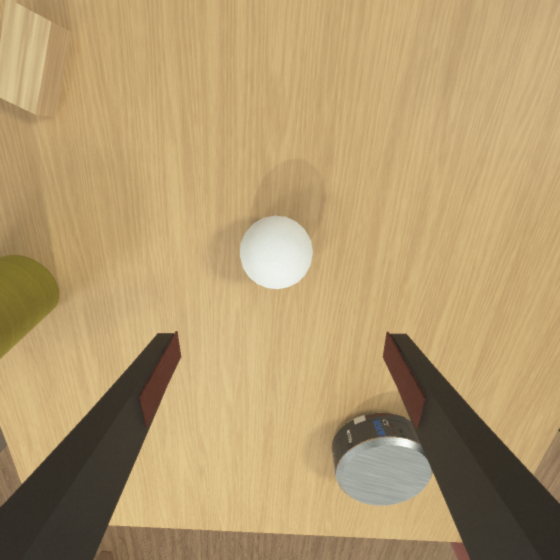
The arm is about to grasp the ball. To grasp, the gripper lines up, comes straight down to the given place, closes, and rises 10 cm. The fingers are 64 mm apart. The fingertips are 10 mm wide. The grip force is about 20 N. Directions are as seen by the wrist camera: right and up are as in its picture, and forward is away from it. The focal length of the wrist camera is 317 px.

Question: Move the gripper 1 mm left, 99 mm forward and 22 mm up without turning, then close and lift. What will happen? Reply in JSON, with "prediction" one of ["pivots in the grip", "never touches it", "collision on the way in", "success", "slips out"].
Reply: {"prediction": "slips out"}

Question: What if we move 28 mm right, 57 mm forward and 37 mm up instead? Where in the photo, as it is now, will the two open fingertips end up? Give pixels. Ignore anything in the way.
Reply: (273, 246) and (403, 246)

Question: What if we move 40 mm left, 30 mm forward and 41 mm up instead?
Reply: (104, 227) and (260, 227)

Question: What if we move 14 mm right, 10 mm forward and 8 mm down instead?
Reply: (229, 360) and (414, 360)

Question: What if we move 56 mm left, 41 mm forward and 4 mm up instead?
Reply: (82, 316) and (226, 316)
